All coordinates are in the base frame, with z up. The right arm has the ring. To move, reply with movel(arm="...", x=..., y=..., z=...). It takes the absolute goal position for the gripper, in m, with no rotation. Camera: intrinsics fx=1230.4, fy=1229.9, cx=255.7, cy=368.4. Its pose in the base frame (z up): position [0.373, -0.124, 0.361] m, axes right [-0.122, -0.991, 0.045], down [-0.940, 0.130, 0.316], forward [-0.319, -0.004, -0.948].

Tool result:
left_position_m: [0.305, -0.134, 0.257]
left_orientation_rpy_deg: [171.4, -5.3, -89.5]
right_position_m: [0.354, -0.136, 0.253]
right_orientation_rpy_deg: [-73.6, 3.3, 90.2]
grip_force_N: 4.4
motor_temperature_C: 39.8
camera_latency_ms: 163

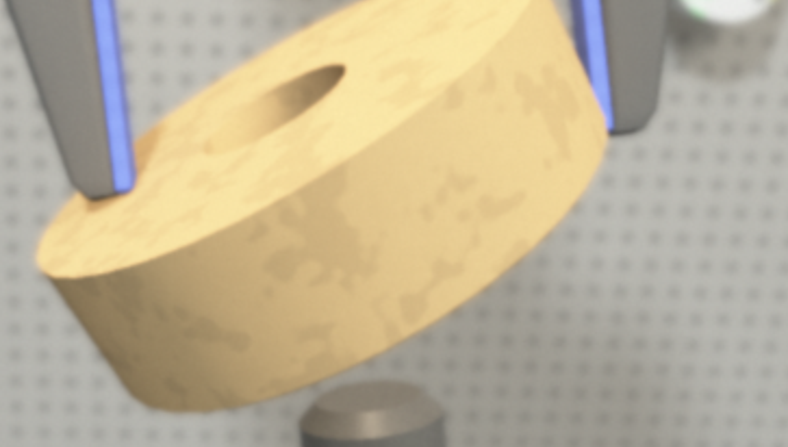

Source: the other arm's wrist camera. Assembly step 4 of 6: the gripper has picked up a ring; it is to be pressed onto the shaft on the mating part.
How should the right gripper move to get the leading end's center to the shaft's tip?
movel(arm="right", x=0.339, y=-0.136, z=0.254)
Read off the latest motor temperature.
39.8 C
